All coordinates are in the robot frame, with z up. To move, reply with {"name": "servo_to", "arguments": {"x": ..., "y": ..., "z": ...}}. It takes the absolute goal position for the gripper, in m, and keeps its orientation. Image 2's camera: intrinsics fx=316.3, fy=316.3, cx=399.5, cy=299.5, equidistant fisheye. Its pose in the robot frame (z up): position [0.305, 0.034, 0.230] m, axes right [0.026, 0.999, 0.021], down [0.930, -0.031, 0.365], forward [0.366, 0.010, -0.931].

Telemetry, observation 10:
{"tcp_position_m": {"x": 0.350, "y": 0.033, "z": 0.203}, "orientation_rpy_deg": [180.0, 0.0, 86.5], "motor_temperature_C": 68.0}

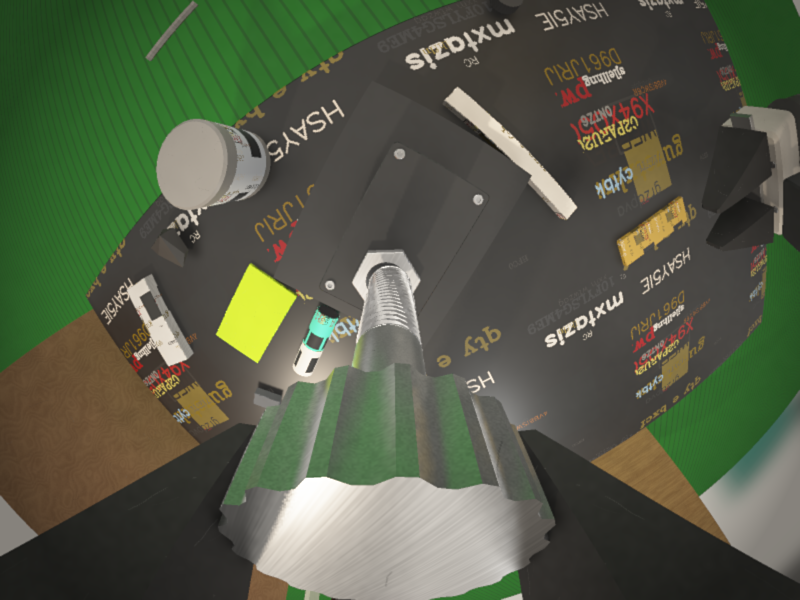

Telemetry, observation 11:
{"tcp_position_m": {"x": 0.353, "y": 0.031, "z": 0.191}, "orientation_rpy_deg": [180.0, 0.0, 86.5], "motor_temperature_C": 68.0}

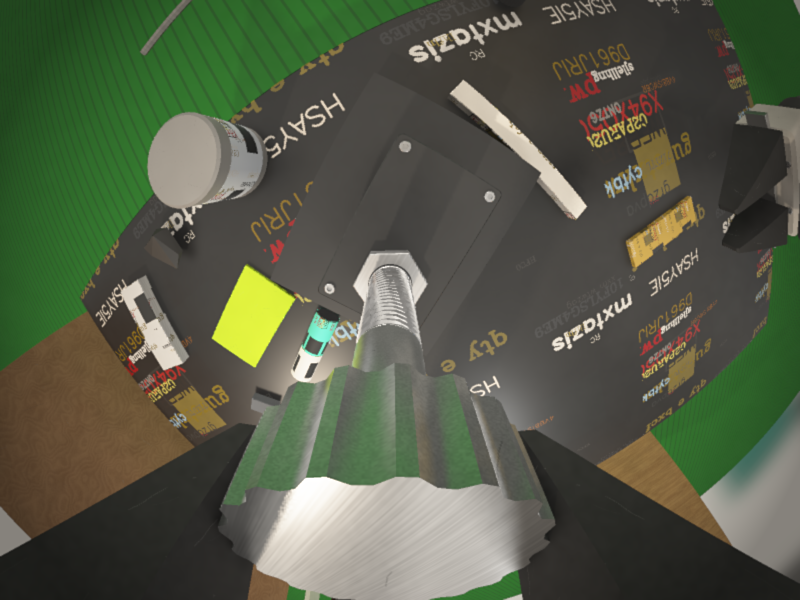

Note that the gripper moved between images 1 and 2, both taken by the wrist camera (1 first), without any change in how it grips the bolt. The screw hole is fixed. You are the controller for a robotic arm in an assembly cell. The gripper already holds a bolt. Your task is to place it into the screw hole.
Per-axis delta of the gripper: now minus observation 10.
{"x": 0.003, "y": -0.002, "z": -0.012}
